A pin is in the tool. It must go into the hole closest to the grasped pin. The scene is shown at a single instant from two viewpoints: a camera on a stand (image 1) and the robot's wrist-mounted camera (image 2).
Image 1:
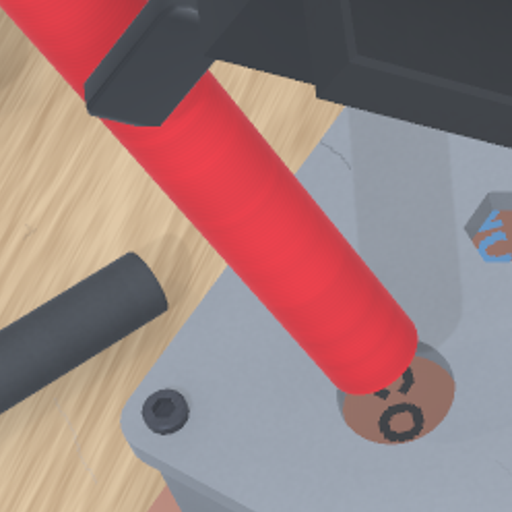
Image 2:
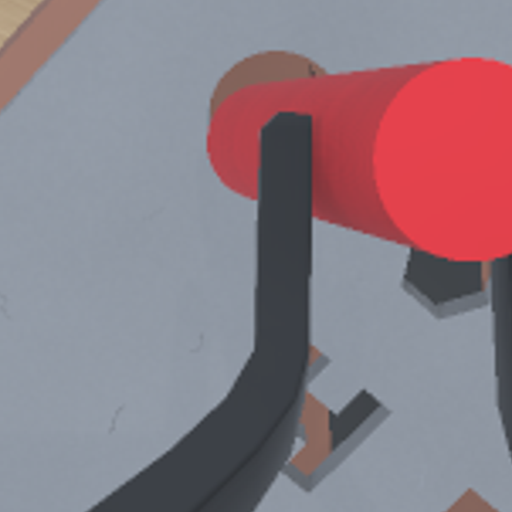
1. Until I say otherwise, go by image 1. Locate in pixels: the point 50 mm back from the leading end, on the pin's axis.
(155, 95)

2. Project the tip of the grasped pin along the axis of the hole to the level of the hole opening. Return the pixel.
(389, 401)

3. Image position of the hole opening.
(395, 390)

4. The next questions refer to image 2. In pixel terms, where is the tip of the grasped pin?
(265, 142)

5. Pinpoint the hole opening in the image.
(276, 116)

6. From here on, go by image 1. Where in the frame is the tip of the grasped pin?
(372, 351)

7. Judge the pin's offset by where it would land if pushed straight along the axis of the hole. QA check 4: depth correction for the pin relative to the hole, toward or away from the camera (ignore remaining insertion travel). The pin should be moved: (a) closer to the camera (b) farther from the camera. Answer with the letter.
b

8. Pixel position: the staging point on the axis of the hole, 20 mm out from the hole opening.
(369, 310)

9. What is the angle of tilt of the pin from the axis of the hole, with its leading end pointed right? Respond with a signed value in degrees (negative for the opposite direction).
14.7

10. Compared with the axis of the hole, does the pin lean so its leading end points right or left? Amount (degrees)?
right, 14.7°

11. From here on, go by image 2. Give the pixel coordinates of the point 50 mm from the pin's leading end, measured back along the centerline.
(373, 151)

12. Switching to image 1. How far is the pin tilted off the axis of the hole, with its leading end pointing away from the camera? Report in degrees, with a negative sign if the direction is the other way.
-11.2

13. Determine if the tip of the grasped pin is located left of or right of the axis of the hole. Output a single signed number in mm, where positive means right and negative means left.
-1

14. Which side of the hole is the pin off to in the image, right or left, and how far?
Left, 1 mm

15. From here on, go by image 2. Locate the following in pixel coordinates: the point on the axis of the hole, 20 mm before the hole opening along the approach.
(278, 174)

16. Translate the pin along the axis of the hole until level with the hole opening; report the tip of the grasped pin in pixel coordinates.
(265, 107)

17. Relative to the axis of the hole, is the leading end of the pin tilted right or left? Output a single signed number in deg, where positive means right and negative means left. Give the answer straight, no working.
-9.2

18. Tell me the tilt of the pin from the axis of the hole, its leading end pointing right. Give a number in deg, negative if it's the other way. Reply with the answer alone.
-9.2
